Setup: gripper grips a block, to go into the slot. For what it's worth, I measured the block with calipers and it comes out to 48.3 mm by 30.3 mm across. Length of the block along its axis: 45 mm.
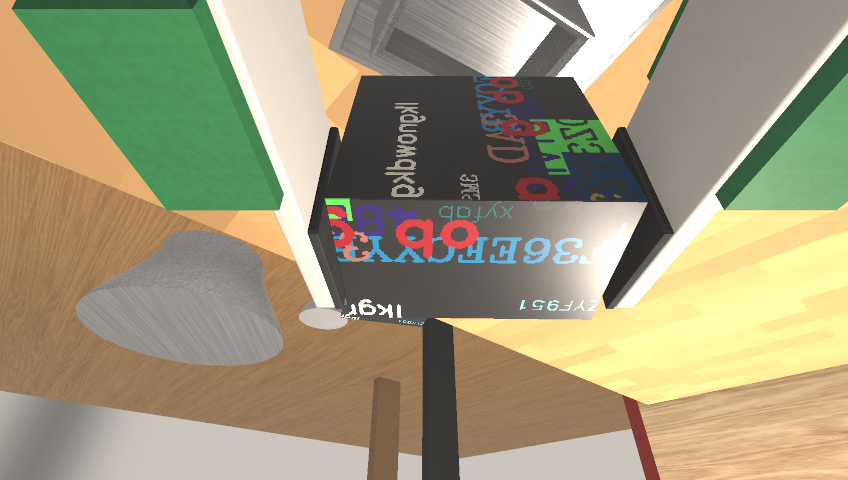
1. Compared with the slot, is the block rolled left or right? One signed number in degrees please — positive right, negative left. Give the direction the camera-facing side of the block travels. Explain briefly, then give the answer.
Across its leading end, its midline runs from (367, 134) to (557, 136)
Matched to the slot, that would run from (375, 90) to (537, 173)
So it's rolled about 29° left
So: -29
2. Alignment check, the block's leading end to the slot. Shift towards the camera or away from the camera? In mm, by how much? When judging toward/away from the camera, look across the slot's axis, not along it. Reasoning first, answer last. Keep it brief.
Leading end at (462, 135), slot at (480, 47)
Gap along the axis ≈ 35.0 mm
Pushed straight in, it lands at (456, 61)
Its miss has a component of 8.8 px away from the camera
Scale that way ≈ 3.15 px/mm
Offset = 8.8 / 3.15 = 2.8 mm
So: Towards, 2.8 mm
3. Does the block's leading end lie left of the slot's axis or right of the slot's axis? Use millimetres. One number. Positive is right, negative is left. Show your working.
Leading end at (462, 135), slot at (480, 47)
Gap along the axis ≈ 35.0 mm
Pushed straight in, it lands at (456, 61)
Its miss has a component of 25.6 px left
Scale that way ≈ 3.37 px/mm
Offset = 25.6 / 3.37 = 7.6 mm
So: -7.6
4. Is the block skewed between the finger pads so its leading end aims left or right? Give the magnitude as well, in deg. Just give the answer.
Right, 1 degree
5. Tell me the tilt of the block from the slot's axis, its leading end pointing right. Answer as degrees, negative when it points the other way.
-1
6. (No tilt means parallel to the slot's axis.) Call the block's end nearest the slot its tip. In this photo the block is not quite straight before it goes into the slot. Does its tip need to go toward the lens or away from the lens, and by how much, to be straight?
Toward the lens, 9°
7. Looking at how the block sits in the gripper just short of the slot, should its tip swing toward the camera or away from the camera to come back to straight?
Its tip should swing 9° toward the camera.
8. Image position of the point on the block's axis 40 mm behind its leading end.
(474, 246)
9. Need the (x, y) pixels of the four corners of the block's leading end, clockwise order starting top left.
(361, 75), (573, 76), (545, 184), (372, 183)
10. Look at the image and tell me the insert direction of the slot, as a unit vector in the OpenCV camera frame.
[0.00, -0.80, 0.60]
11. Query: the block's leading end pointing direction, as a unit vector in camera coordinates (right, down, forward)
[0.01, -0.70, 0.72]
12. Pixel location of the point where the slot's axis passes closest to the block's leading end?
(491, 121)
